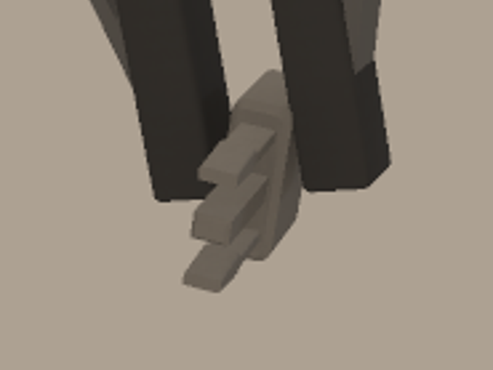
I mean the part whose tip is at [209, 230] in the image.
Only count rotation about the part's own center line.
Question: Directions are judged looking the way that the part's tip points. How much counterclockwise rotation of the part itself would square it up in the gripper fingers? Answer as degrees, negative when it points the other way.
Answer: -19
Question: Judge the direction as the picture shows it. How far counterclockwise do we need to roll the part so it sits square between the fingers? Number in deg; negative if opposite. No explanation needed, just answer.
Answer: 19
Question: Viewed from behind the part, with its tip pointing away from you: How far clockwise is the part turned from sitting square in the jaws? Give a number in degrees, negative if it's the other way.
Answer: -19
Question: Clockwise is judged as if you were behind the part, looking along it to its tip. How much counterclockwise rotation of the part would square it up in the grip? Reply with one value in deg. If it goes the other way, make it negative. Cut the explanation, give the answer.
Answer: -19
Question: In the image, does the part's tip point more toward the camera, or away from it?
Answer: Toward
